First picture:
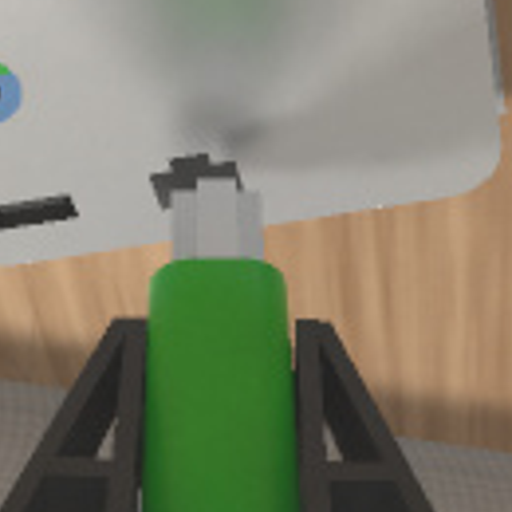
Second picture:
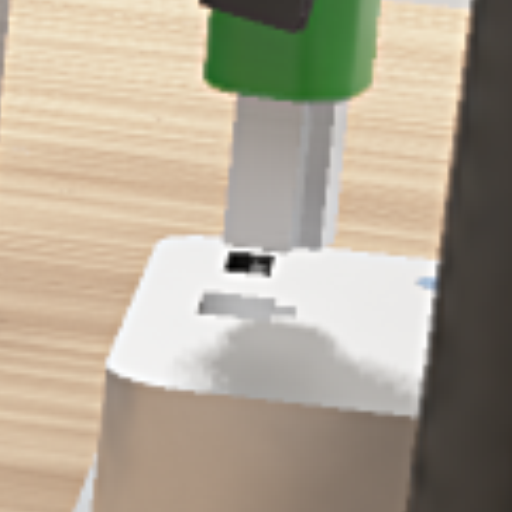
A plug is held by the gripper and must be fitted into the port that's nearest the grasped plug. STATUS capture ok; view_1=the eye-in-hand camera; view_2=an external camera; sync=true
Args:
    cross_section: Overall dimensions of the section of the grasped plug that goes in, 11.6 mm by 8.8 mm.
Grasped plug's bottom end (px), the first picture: [216, 206]
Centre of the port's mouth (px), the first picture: [197, 185]
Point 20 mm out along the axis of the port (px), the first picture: [195, 295]
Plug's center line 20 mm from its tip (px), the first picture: [218, 325]
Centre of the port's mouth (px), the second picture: [236, 306]
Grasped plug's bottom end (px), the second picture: [272, 240]
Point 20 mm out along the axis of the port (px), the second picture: [259, 105]
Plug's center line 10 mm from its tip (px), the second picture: [282, 139]
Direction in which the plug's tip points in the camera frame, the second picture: [-0.07, 0.96, 0.26]
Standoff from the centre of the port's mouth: 7 mm
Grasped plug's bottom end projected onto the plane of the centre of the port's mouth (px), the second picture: [263, 315]
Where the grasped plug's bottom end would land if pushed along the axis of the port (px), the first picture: [216, 167]
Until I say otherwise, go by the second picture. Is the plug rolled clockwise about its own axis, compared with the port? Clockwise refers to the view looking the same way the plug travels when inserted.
Yes
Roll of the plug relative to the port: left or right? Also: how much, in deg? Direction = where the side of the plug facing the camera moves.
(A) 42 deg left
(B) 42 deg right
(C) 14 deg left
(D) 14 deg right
C
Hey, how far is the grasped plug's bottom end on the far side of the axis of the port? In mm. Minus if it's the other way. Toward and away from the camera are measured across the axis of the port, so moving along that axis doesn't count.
-3
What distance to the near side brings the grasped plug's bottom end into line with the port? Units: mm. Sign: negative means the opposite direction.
-3
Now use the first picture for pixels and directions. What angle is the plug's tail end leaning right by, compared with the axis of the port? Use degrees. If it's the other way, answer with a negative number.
1
